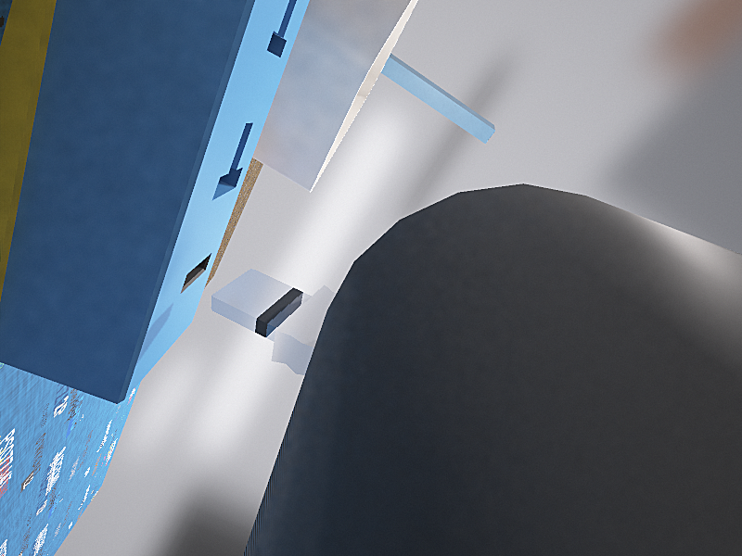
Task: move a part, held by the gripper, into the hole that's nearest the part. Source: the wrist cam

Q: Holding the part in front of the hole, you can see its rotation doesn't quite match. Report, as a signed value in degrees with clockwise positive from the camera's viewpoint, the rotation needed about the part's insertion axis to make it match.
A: +15 degrees
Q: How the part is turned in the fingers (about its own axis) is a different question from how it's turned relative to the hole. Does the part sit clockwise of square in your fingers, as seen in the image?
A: No
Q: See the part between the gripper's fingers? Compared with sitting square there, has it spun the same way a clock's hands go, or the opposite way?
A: It has spun the opposite way to a clock's hands, by 14°.
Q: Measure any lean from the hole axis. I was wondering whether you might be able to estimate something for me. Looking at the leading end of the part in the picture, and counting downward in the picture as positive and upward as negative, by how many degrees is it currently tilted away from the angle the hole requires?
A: -3°
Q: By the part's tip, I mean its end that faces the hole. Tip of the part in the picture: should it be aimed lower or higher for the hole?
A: lower
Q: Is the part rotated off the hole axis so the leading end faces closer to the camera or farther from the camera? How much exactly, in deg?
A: 21° farther
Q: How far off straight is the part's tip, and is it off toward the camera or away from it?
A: 21°, away from the camera
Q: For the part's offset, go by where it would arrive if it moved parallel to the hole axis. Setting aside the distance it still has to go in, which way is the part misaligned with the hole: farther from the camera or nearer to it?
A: Nearer
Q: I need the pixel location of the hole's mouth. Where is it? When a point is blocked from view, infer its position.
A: [196, 272]
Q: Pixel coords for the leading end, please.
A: [231, 287]
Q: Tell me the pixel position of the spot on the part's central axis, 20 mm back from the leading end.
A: [285, 313]
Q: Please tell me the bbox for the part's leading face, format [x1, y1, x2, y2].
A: [211, 268, 250, 308]
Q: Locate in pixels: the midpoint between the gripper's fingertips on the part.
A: [356, 341]
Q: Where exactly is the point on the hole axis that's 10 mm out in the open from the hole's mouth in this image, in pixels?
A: [226, 284]
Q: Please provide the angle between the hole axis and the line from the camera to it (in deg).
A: 78
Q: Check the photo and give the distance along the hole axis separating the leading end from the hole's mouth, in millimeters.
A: 13
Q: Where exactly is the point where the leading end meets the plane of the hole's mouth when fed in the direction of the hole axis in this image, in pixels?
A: [192, 271]
